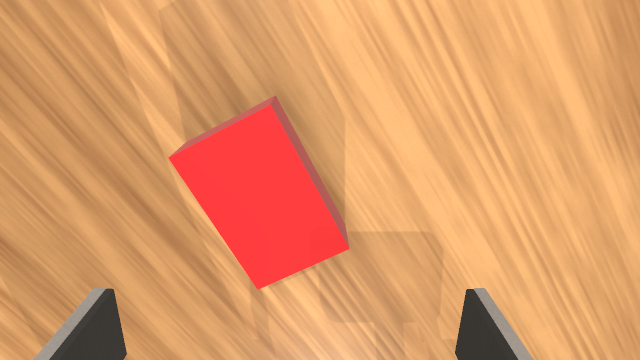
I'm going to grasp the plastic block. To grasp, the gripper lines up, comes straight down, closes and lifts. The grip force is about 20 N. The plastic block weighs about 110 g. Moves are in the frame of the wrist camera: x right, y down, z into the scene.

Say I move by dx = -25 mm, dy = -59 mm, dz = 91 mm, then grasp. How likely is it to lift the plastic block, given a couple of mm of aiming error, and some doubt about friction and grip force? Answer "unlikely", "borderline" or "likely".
borderline
